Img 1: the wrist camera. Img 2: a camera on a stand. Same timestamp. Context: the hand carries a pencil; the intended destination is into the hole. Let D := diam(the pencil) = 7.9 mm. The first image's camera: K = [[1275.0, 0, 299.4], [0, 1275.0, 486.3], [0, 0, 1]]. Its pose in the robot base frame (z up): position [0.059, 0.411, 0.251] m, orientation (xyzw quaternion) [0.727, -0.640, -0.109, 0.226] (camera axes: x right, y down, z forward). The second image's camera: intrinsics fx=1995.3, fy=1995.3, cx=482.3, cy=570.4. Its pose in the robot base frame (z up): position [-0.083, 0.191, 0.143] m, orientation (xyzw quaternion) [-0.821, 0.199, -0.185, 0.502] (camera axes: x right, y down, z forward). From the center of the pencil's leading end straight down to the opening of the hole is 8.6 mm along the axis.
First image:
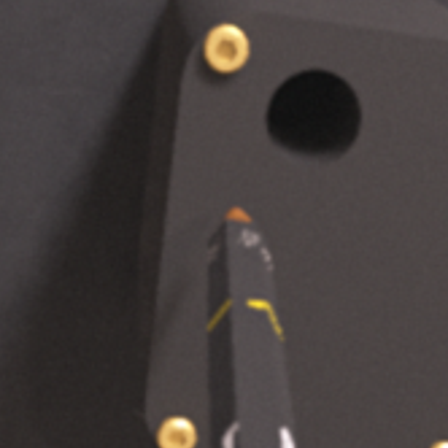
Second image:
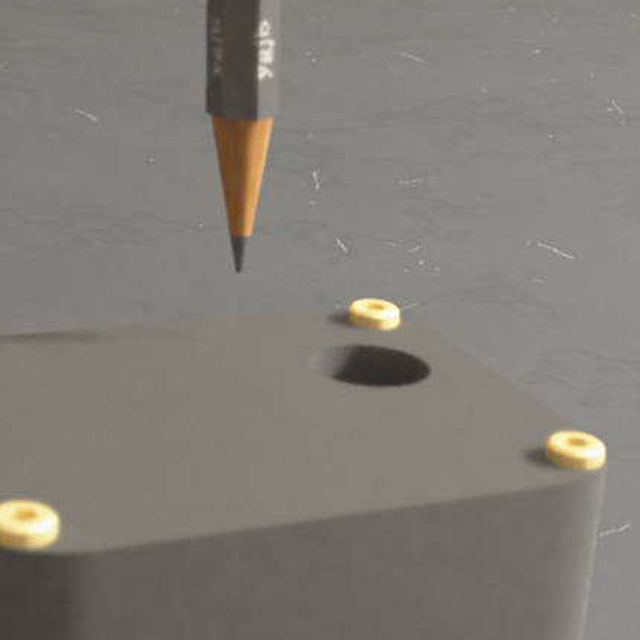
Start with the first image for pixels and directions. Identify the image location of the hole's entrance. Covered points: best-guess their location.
x=313, y=118
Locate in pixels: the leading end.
x=235, y=207
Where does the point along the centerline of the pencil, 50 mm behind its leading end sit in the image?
x=245, y=338
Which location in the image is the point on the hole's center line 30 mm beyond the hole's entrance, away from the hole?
x=348, y=171
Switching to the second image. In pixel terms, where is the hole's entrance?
x=370, y=365
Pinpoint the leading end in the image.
x=239, y=272
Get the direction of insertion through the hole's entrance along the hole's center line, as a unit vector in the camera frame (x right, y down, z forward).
[-0.10, 0.90, 0.43]
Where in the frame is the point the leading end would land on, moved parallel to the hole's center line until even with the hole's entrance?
x=235, y=343
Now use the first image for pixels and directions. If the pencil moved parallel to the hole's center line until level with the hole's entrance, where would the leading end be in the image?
x=229, y=191
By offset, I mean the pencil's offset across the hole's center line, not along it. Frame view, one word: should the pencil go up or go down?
up
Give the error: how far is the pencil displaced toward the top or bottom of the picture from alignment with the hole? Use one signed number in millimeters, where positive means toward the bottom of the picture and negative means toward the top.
+10.1 mm
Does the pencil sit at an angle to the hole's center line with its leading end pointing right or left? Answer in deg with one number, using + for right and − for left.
4
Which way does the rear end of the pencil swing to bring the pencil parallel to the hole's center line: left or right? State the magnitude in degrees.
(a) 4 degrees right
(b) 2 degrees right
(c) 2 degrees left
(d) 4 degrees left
a
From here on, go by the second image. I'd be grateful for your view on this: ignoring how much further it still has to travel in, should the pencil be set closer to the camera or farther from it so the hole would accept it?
closer
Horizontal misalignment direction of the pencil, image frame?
left
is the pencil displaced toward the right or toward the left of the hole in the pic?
toward the left
